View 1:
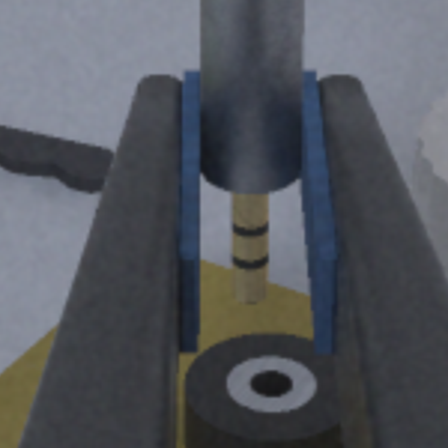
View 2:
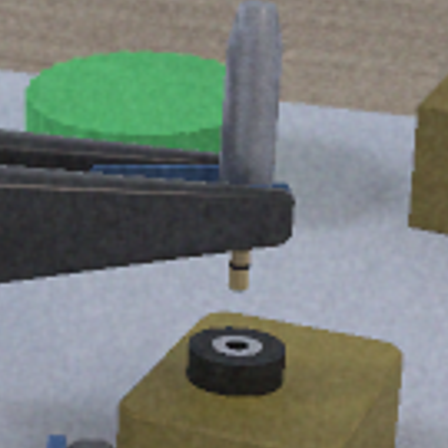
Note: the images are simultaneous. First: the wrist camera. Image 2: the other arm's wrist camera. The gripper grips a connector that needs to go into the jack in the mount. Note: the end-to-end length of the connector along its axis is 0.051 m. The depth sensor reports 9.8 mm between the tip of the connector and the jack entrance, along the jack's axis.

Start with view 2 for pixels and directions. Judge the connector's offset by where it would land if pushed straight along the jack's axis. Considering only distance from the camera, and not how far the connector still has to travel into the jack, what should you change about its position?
Move it closer to the camera
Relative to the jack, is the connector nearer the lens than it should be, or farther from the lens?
Farther
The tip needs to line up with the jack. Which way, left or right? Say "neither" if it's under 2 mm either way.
neither
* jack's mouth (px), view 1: (271, 384)
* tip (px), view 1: (249, 297)
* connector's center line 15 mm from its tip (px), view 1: (250, 158)
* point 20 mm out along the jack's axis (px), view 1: (273, 204)
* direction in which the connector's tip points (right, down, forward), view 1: [0.00, 0.94, 0.34]
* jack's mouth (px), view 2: (237, 345)
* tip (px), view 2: (237, 289)
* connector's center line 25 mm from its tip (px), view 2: (247, 153)
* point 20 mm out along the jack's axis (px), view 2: (244, 239)
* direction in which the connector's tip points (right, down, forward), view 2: [-0.02, 0.94, 0.33]
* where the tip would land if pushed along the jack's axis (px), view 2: (234, 340)
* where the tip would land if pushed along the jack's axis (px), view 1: (248, 384)
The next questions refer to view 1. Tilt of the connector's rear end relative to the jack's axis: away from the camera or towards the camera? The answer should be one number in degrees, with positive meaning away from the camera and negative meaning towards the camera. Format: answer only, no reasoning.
0
